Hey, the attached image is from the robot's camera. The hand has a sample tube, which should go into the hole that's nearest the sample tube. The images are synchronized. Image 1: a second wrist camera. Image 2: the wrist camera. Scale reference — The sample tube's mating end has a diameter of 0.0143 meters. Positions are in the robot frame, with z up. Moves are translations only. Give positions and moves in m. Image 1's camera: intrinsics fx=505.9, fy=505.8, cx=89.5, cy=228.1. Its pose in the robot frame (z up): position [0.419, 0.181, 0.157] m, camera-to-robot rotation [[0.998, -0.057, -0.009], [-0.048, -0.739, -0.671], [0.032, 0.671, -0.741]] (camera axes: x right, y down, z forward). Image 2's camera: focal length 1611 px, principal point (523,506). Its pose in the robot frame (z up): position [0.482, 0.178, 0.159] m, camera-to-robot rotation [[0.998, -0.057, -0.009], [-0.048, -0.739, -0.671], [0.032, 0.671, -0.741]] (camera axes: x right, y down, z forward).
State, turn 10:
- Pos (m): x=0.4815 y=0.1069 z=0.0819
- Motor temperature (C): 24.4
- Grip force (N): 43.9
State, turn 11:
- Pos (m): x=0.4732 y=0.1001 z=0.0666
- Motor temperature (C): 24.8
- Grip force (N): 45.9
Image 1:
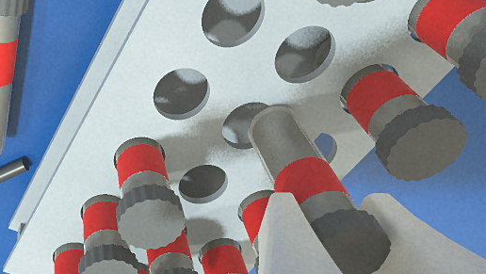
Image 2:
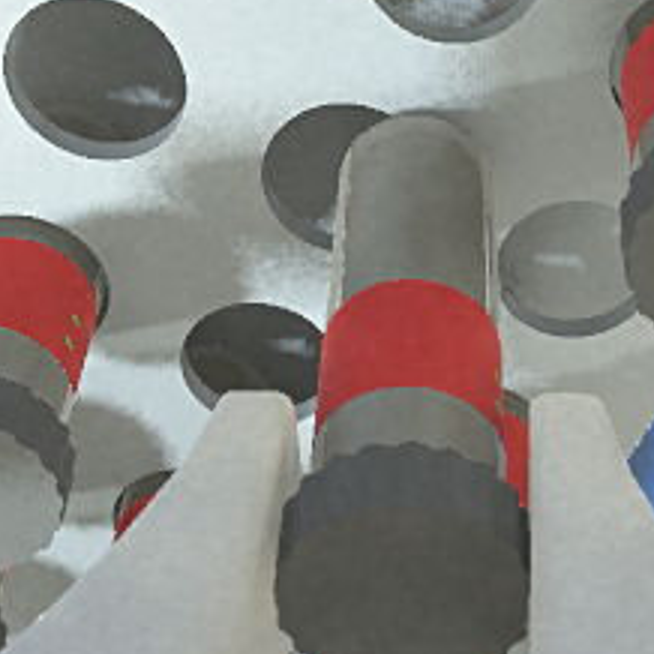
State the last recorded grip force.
45.9 N
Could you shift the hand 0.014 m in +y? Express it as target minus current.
x=0.0000 y=0.0140 z=0.0000
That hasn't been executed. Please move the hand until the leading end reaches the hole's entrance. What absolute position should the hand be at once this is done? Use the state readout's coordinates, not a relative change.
x=0.4667 y=0.1003 z=0.0664
